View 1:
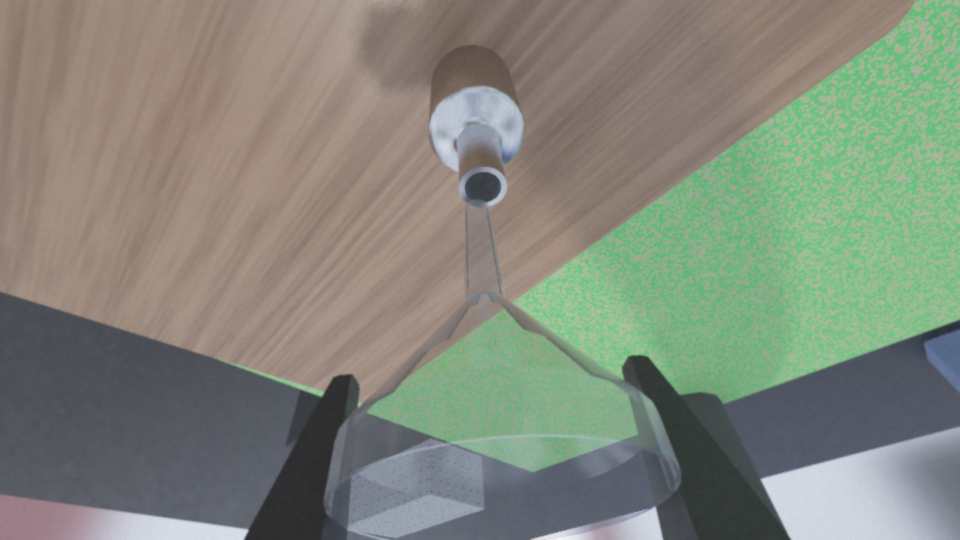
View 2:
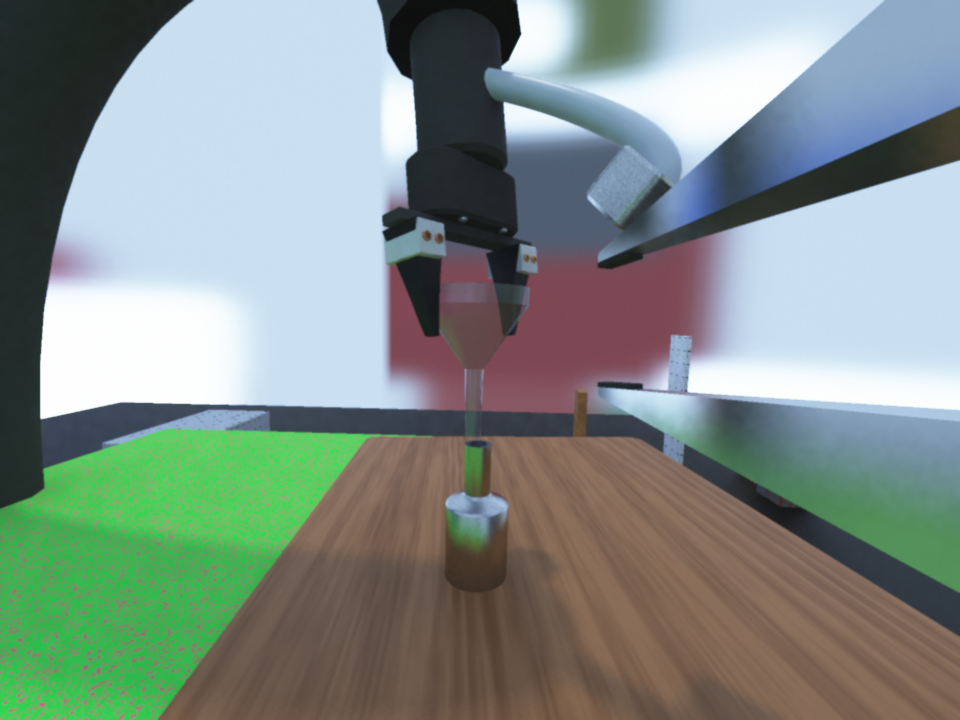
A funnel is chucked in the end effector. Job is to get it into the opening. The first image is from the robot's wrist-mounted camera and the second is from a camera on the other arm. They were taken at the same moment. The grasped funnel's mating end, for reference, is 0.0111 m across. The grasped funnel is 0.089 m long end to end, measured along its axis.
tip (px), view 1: [476, 210]
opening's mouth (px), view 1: [483, 187]
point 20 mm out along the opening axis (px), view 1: [487, 226]
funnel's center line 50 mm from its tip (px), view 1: [487, 332]
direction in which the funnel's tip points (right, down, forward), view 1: [-0.06, -0.71, 0.70]
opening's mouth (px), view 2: [478, 443]
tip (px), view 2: [472, 435]
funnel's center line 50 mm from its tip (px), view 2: [474, 353]
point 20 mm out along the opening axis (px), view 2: [478, 410]
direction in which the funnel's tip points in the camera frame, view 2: [-0.02, 0.99, 0.10]
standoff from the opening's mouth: 3.0 mm
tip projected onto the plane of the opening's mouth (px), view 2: [472, 440]
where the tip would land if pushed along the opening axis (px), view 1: [476, 204]
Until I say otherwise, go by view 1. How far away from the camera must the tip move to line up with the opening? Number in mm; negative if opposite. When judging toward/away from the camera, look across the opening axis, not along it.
-6.5
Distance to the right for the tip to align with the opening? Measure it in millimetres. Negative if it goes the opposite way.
+2.8
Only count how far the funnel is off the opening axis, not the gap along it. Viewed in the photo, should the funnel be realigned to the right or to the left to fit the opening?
Right
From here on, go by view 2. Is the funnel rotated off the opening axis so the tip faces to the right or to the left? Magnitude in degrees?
0 degrees
